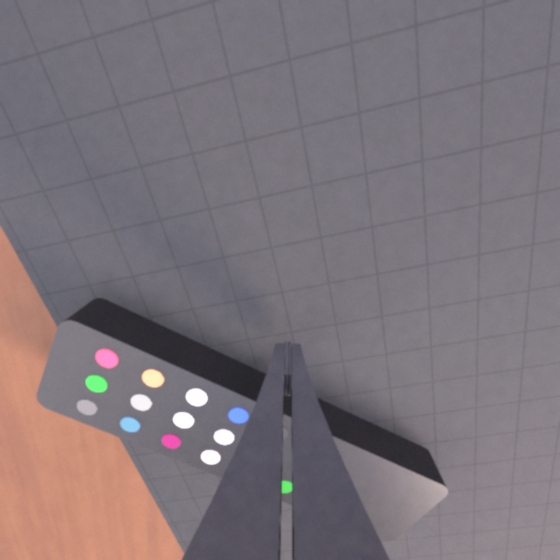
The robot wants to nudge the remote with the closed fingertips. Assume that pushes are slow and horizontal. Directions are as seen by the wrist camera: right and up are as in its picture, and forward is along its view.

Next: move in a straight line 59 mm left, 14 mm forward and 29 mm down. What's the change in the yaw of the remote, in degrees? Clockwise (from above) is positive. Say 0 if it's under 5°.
-27

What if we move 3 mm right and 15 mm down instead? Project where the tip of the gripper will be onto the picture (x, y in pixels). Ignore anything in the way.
(297, 394)
